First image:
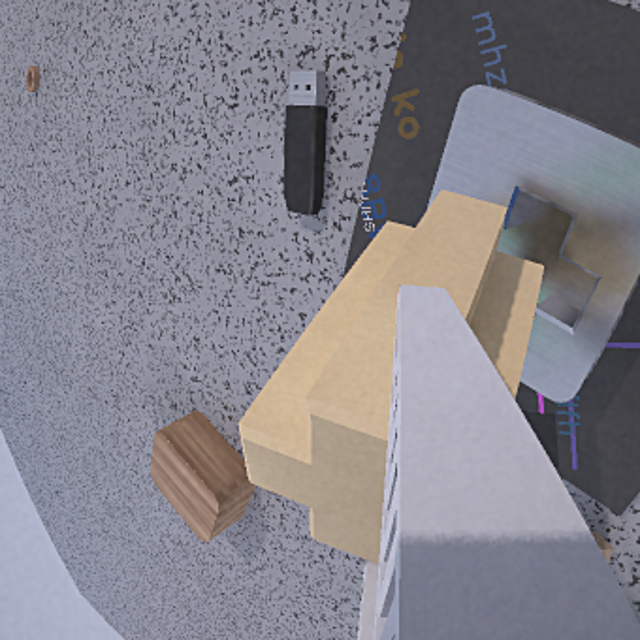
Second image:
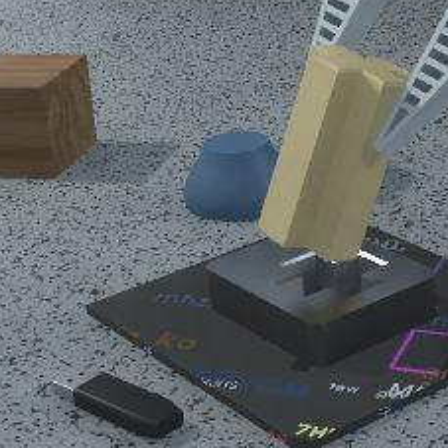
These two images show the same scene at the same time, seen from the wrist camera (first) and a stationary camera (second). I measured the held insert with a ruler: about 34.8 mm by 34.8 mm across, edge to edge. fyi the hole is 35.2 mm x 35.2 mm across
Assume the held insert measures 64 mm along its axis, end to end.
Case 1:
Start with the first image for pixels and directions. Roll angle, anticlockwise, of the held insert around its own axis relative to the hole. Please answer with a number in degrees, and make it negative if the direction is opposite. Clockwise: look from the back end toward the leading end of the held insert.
3

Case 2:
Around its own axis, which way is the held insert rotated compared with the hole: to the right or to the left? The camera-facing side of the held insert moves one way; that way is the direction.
Left

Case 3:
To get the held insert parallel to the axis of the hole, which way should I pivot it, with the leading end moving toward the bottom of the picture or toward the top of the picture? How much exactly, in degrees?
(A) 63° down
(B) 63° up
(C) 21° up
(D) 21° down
D

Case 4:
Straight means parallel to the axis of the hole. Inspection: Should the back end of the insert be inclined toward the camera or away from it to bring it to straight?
The back end should be inclined 3° away from the camera.

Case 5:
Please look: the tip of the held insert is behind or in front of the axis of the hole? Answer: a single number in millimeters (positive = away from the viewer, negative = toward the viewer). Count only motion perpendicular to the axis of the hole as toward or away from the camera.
5.1

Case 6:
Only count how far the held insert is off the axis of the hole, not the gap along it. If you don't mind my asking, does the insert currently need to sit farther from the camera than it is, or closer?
closer

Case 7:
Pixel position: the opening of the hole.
[519, 269]

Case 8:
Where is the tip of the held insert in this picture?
[460, 265]

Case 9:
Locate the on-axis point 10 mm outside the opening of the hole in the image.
[503, 278]

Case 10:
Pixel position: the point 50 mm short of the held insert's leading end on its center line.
[383, 431]

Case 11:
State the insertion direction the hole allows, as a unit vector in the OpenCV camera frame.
[0.59, -0.38, 0.72]

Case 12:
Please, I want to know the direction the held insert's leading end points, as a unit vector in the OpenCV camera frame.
[0.35, -0.65, 0.67]

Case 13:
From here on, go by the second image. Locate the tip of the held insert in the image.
[307, 238]

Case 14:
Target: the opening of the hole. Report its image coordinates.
[331, 272]

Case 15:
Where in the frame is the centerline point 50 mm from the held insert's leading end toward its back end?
[350, 101]

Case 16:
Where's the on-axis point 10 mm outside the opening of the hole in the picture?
[328, 245]

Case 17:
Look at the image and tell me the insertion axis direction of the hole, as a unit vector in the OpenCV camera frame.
[0.10, 0.97, 0.23]

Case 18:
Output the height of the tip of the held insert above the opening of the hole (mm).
15.4 mm

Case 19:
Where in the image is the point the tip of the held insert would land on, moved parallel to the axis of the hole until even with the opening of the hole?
[310, 280]

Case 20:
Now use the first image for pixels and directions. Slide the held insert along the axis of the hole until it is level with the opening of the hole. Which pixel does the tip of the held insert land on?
[489, 252]

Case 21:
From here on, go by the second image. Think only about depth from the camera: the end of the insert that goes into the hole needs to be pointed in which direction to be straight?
Away from the camera
